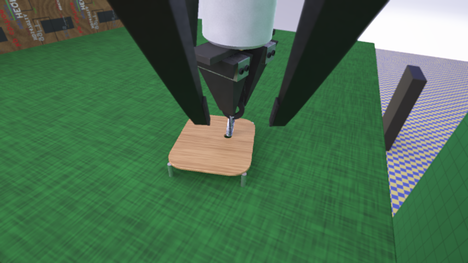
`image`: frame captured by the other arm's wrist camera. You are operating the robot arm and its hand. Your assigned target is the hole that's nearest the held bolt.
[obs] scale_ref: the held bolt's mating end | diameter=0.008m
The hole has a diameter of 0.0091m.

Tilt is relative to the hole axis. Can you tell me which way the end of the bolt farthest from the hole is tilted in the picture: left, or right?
Right

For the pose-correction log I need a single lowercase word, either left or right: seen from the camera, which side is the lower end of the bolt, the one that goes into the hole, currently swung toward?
left

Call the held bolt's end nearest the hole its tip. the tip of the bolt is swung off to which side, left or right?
left
